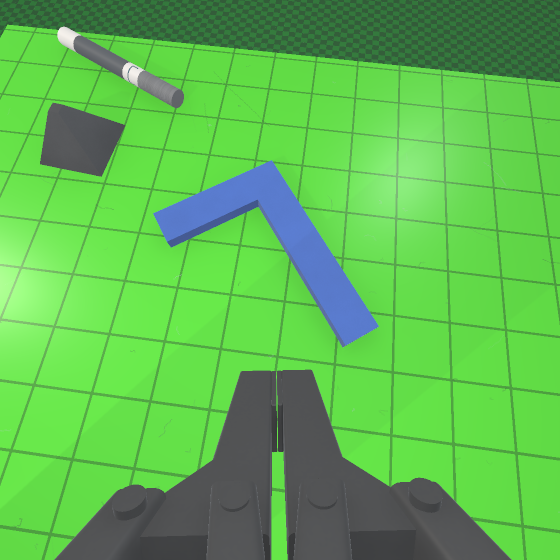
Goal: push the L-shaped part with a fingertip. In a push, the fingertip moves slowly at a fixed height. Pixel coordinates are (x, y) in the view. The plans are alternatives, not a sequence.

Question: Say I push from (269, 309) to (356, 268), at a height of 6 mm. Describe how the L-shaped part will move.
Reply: It slides, and turns counterclockwise by about 25° (seen from above).

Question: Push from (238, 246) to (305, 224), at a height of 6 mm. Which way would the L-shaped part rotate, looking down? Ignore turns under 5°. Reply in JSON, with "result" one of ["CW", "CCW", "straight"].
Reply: {"result": "straight"}

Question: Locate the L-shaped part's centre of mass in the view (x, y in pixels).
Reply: (271, 234)

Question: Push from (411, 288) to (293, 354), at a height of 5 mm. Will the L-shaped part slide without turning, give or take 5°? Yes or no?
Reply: No

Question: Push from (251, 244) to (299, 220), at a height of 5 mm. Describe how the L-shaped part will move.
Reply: It slides along with almost no turn.

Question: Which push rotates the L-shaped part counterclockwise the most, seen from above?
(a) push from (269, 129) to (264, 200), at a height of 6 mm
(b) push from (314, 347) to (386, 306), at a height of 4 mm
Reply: (b)

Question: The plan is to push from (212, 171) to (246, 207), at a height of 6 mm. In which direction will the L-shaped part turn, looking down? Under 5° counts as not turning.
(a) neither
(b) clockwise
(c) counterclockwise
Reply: a

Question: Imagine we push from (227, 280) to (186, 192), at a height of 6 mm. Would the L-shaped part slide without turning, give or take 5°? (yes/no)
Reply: no

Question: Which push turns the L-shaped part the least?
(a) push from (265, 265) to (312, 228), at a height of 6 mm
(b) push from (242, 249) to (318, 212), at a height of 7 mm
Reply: (b)
